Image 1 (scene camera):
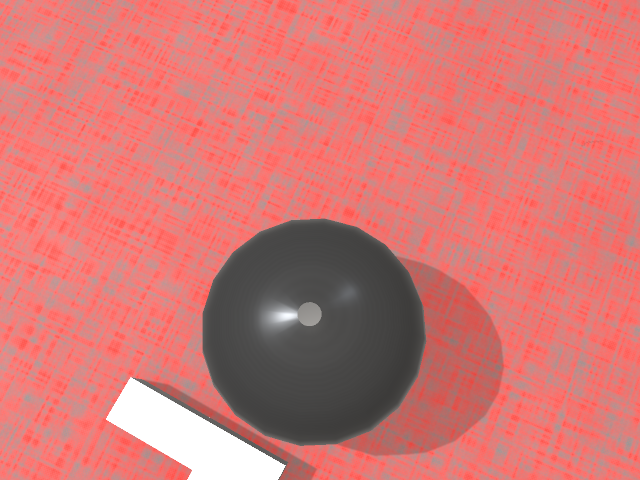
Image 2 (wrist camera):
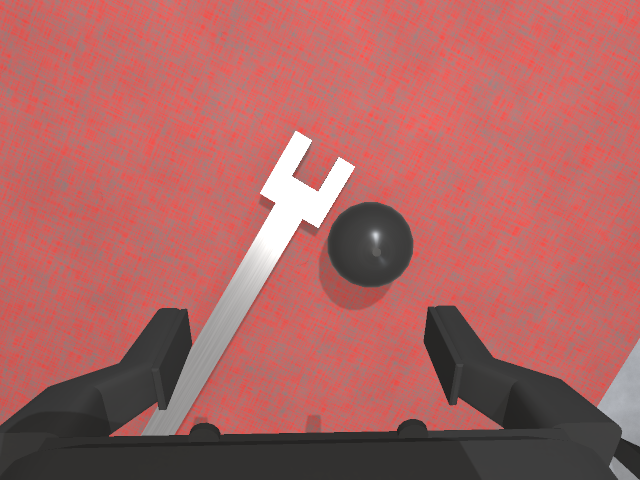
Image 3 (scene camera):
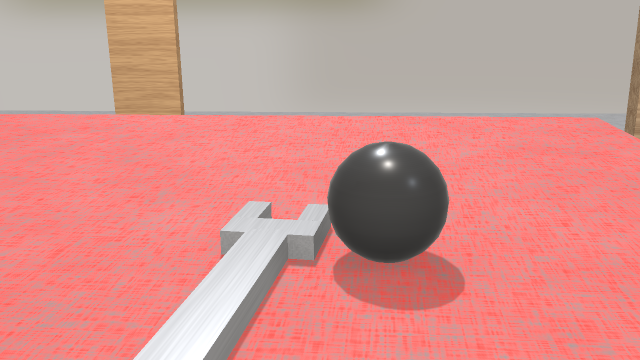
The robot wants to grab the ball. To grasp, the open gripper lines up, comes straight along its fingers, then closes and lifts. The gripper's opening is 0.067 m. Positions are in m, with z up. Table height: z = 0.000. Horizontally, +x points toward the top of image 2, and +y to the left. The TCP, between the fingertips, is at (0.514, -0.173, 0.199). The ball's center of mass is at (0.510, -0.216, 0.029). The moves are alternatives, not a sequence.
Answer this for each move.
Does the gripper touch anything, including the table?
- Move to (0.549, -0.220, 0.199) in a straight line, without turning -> No
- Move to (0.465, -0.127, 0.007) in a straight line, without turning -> No
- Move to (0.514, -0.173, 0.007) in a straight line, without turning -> Yes
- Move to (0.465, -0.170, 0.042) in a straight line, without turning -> No
